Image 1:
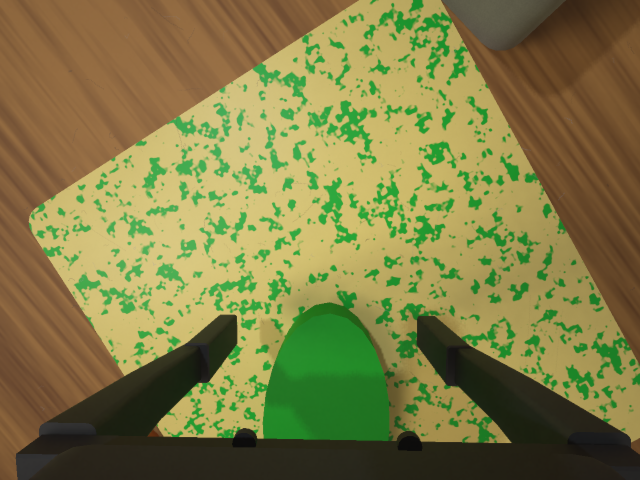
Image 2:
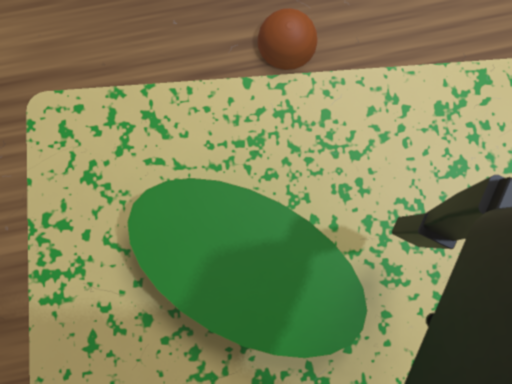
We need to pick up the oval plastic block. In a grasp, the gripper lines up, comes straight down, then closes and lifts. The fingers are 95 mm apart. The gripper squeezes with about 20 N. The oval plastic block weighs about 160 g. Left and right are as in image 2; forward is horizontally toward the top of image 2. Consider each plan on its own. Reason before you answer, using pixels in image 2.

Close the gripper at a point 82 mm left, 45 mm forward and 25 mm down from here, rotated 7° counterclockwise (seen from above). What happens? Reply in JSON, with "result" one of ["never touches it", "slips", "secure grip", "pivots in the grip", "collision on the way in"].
Open fingertips: [175, 318] and [233, 158]
Their height above the table: 11 mm
Way in: clear.
The fingers overlap it by 10 mm from their tips.
Width at the pads: 73 mm
Once gripped, the pads press on it about 10° from head-on.
Weight: about 160 g
Center of mass: [246, 264], 27 mm horizontally from the middle of where it's gripped
The pads can hold that.
Answer: {"result": "secure grip"}

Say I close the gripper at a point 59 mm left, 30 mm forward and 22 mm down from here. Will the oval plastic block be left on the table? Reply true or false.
Open fingertips: [207, 343] and [284, 187]
Their height above the table: 14 mm
Way in: clear.
The fingers overlap it by 8 mm from their tips.
Width at the pads: 76 mm
Once gripped, the pads press on it head-on.
Weight: about 160 g
Center of mass: [246, 264], 1 mm horizontally from the middle of where it's gripped
The pads can hold that.
Answer: false
